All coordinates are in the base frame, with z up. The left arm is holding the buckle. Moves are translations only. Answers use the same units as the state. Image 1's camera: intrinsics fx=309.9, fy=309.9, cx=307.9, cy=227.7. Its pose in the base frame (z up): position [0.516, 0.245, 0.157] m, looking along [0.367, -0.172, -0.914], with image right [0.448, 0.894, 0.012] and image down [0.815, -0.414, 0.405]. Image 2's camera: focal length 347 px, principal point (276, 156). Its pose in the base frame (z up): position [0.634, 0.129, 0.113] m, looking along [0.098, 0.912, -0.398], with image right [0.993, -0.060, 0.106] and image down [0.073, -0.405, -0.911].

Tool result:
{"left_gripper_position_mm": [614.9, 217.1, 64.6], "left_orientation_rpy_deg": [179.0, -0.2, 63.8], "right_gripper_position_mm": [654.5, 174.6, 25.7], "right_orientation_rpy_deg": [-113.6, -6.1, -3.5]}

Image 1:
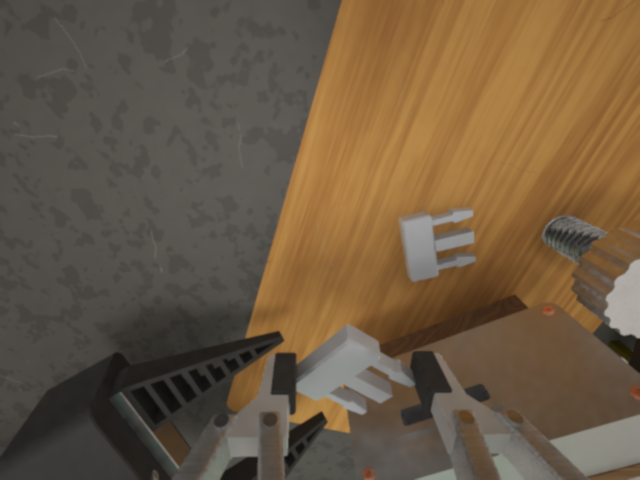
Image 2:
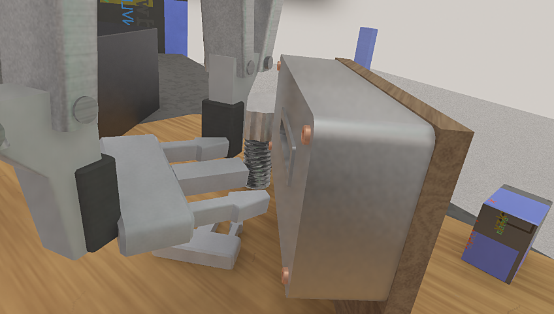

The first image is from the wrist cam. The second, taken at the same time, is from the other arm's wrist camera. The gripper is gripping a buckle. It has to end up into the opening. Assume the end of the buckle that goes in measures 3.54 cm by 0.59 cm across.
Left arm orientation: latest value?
[179.0, -0.2, 63.8]
